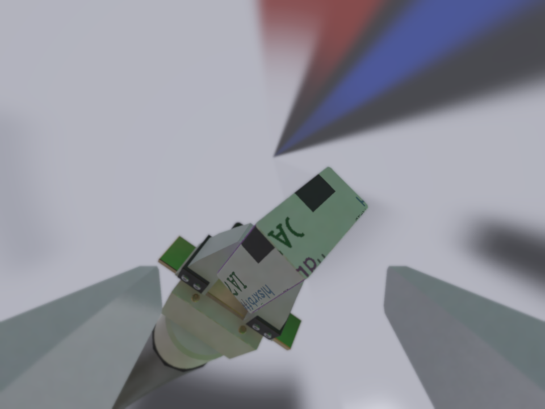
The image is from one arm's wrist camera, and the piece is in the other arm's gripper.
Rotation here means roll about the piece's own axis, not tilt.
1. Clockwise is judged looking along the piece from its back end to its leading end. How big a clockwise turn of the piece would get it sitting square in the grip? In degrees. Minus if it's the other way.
15

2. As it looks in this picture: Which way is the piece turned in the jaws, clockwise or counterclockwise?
clockwise
